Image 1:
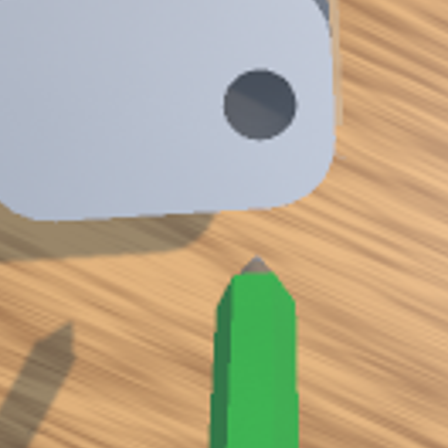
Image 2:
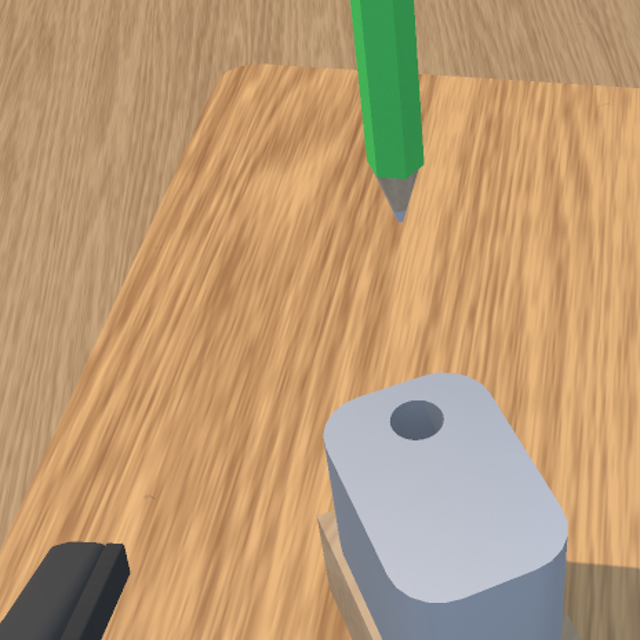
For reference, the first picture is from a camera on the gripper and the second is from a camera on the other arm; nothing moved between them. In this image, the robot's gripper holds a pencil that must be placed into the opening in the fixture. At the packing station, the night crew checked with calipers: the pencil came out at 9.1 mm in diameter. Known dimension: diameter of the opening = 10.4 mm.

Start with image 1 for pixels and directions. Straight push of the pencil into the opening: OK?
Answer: Yes. It's lined up and straight, so slide it straight in.
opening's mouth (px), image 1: x=259, y=105
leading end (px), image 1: x=256, y=259
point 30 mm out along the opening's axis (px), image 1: x=258, y=193
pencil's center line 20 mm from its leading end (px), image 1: x=255, y=339
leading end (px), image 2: x=400, y=220
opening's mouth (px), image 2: x=416, y=419
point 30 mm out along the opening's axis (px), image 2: x=408, y=307
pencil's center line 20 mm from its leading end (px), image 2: x=391, y=119
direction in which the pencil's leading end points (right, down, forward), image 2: [-0.03, 0.69, 0.72]
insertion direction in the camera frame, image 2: [-0.03, 0.69, 0.72]
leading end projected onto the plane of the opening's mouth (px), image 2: x=415, y=420
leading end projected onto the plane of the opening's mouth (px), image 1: x=259, y=103
